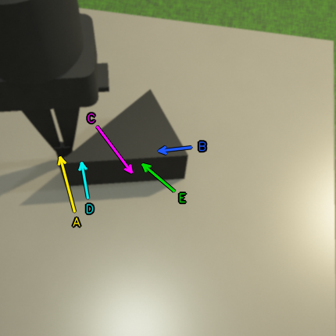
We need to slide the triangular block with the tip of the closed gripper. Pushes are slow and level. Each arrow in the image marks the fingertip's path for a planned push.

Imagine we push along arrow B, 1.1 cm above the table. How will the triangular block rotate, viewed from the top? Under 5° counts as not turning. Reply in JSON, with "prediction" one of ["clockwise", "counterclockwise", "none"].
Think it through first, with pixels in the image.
The push goes from [190, 147] to [159, 151].
In the image, it goes mostly left.
The center of mass is at [133, 147]. Projected to the push's height, it's at [133, 153].
The push's line passes through the center of mass.
Pushing left, through the center of mass, slides it with almost no turn.
Answer: {"prediction": "none"}
